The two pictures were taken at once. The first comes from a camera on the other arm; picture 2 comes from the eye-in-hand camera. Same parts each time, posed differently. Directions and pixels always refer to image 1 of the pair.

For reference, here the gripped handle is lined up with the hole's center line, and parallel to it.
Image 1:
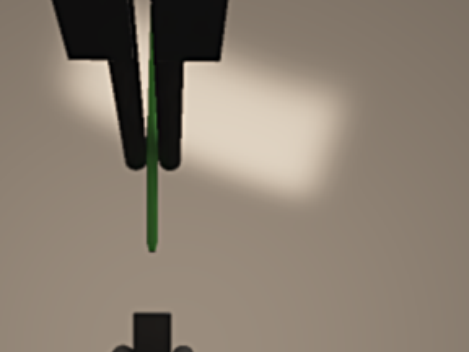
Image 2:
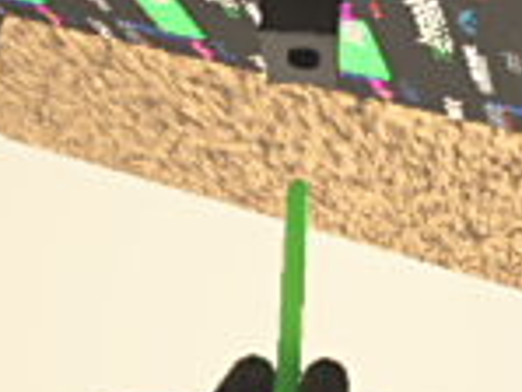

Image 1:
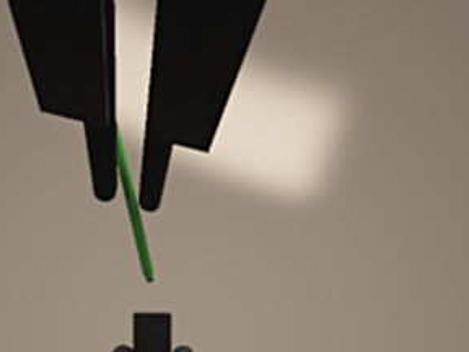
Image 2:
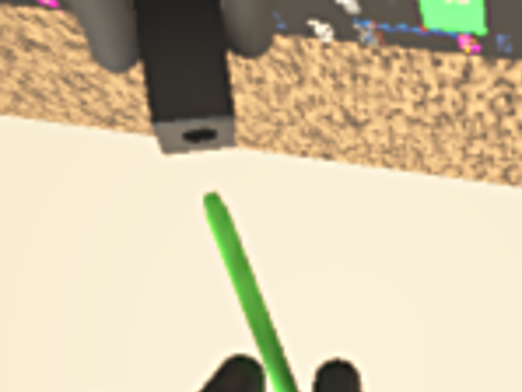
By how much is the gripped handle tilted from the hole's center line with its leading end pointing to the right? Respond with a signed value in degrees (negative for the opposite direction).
13
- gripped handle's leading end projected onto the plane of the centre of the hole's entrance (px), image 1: (150, 312)

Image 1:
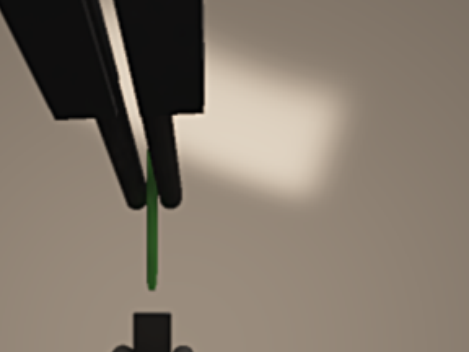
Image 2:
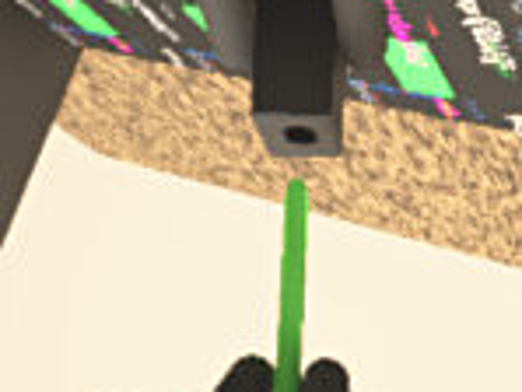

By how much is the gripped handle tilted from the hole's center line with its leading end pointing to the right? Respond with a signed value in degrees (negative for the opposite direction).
0

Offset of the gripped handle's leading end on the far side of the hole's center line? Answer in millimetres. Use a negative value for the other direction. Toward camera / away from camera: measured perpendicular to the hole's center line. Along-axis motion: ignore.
-0.1
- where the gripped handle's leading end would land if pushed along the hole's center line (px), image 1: (151, 313)

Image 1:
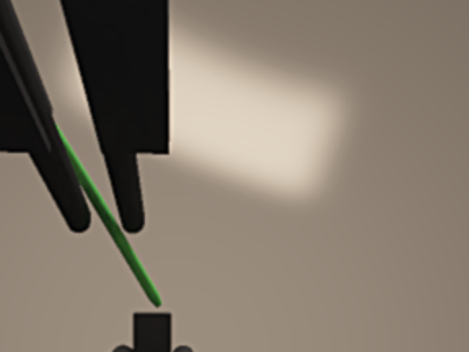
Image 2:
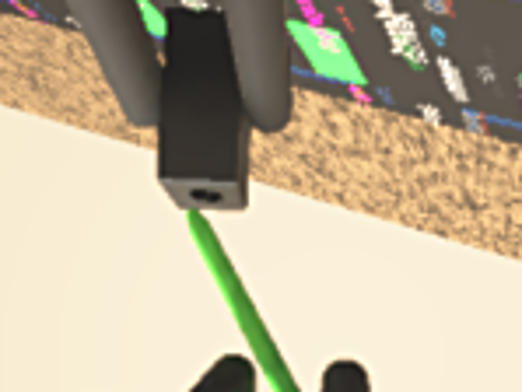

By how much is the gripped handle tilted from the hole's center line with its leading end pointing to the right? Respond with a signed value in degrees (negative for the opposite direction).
31
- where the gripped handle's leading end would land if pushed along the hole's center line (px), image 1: (159, 313)

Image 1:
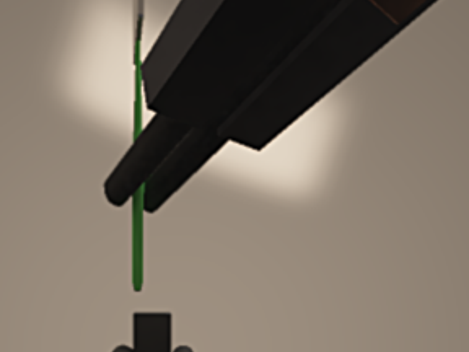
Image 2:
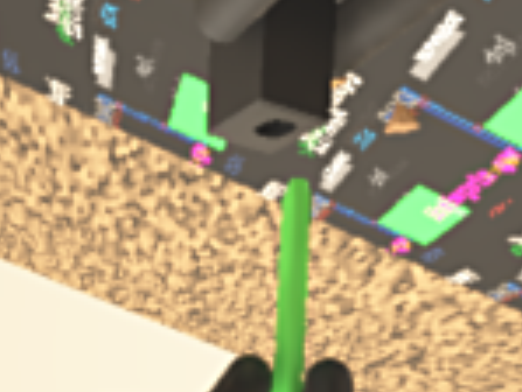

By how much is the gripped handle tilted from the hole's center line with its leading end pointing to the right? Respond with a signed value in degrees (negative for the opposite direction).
0

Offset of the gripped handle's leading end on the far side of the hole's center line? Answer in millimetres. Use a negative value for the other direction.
0.7
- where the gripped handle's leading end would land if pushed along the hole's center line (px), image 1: (137, 312)

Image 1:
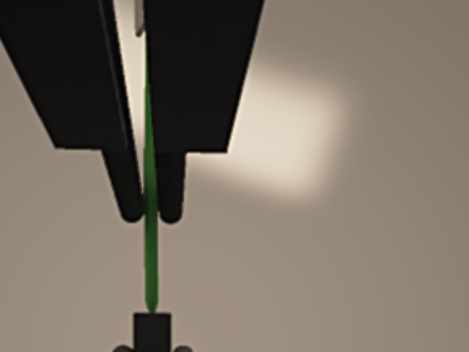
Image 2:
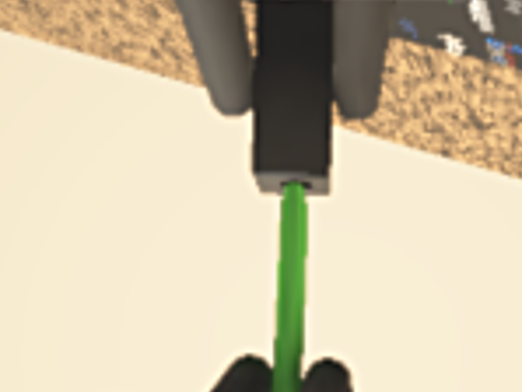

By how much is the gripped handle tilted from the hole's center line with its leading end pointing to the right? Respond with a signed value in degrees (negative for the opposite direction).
1
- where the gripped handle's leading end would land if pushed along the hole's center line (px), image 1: (151, 312)
